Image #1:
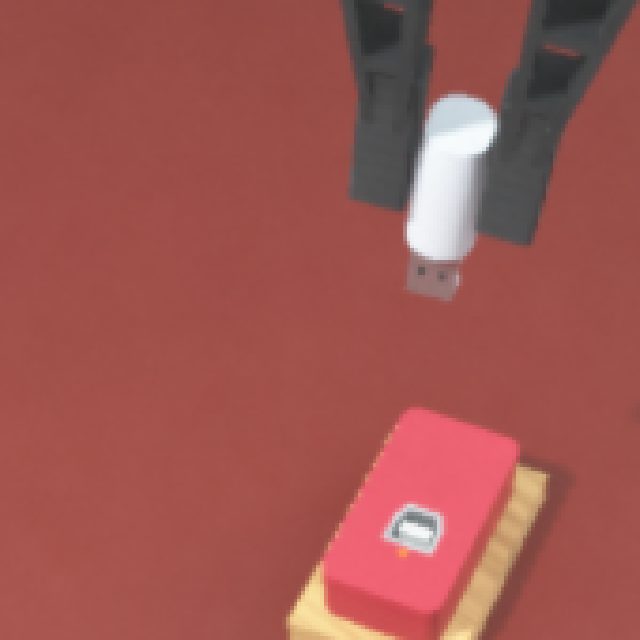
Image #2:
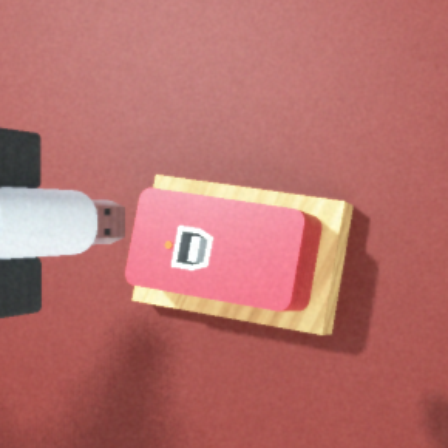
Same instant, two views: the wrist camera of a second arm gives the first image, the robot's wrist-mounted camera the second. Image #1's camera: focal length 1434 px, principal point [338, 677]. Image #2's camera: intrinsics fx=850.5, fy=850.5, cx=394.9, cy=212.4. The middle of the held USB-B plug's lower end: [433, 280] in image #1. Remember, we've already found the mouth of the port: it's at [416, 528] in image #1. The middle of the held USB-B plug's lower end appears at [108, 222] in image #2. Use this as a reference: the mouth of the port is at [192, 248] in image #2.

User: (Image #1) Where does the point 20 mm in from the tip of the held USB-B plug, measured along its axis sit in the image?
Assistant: [448, 194]
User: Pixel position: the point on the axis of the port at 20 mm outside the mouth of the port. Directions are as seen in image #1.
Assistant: [417, 466]
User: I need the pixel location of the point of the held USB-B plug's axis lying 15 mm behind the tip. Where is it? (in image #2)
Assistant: [55, 222]
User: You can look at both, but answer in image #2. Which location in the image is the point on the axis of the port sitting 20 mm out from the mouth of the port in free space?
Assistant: [153, 241]
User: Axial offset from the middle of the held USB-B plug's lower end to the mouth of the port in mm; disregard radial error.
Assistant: 57 mm
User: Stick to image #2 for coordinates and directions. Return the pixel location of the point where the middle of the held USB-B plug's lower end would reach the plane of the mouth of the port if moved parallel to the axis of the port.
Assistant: [232, 246]
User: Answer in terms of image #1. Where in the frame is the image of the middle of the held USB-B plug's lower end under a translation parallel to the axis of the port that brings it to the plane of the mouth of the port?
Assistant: [427, 484]
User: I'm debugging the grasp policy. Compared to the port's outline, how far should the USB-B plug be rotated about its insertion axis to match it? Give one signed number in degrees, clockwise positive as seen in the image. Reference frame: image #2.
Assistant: 8°
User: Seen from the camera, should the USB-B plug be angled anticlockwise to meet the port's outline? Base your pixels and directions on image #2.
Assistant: No
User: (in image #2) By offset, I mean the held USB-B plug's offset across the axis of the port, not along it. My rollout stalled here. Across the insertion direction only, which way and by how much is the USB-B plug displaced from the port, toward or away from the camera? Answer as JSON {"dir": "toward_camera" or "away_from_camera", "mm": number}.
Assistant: {"dir": "toward_camera", "mm": 11}
